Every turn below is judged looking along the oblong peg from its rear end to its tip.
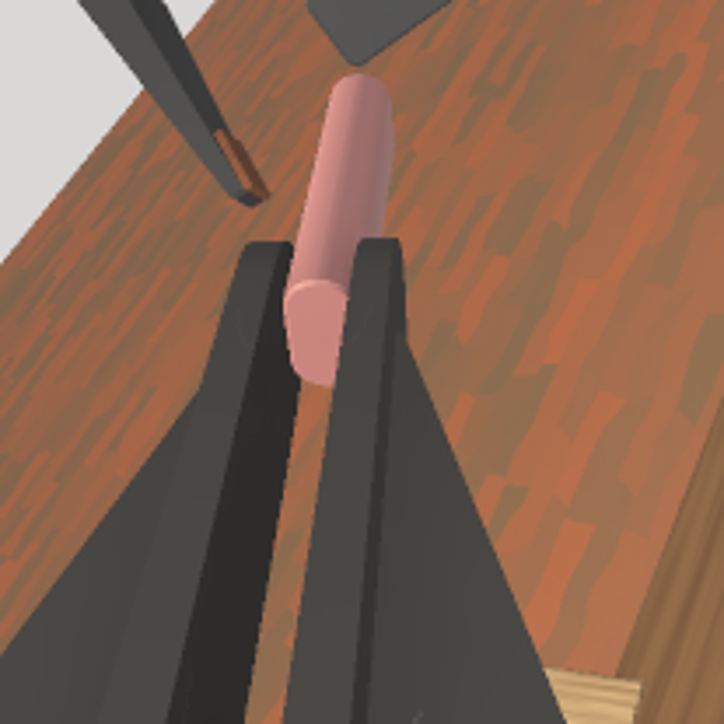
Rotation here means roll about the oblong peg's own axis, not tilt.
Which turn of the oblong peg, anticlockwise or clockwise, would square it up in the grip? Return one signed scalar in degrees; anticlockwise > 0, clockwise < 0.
0
